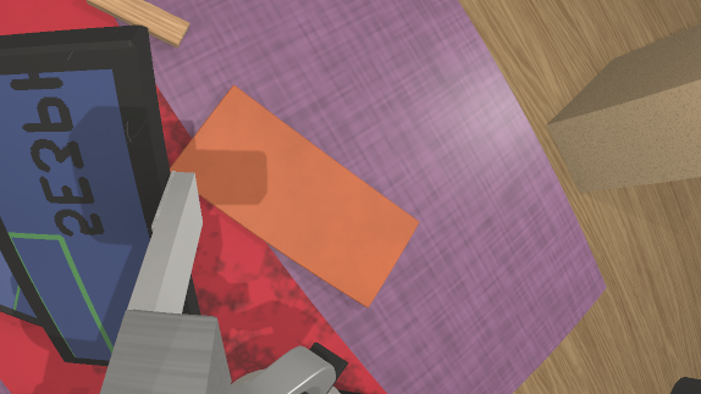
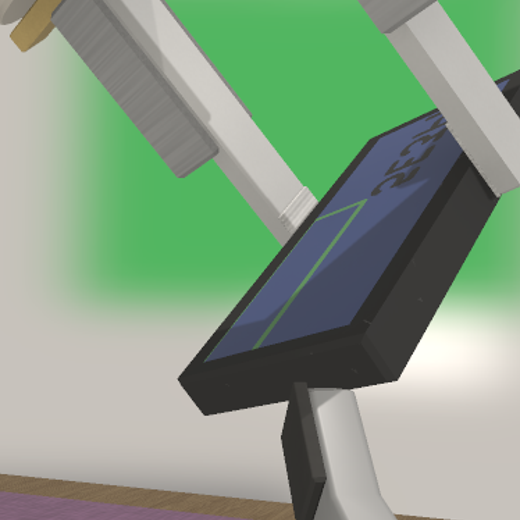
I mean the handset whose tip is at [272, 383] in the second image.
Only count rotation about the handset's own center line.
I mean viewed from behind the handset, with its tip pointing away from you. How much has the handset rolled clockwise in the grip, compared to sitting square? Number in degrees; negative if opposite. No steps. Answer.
-5
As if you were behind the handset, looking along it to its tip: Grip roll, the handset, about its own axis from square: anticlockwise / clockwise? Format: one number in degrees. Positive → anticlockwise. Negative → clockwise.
5
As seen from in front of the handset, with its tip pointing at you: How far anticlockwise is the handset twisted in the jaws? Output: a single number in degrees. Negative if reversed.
-5
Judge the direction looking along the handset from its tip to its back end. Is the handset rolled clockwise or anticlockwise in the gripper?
clockwise
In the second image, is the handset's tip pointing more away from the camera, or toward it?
toward
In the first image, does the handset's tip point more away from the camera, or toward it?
away
